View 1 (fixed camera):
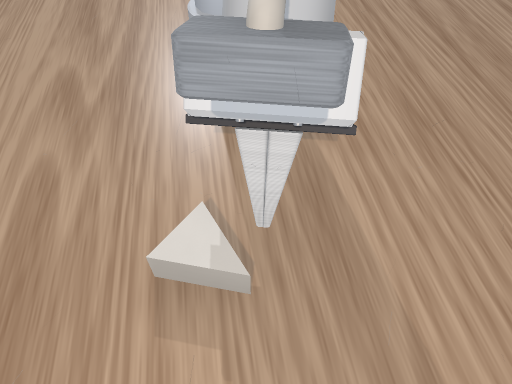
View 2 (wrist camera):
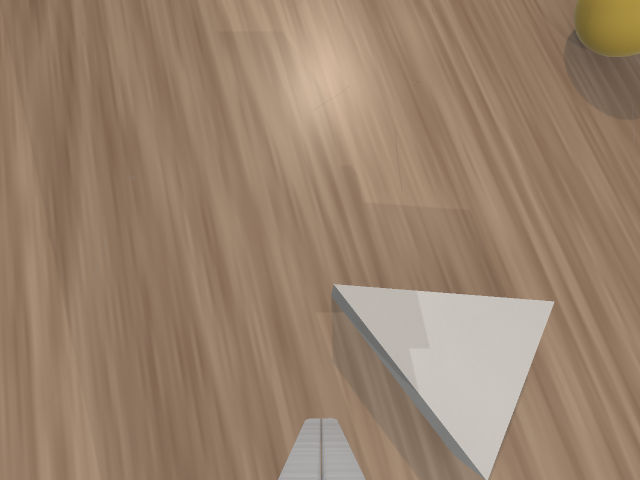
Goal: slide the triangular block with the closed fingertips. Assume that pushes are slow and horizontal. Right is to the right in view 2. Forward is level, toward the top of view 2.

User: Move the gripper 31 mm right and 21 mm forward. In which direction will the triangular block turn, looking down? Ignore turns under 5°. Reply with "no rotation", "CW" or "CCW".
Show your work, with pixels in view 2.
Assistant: The push goes from (321, 424) to (422, 351).
In view 2, it goes mostly right.
The center of mass is at (443, 350). Projected to the push's height, it's at (451, 350).
The push's line passes above the center of mass.
Pushing right, above the center of mass, turns it clockwise.
Answer: CW
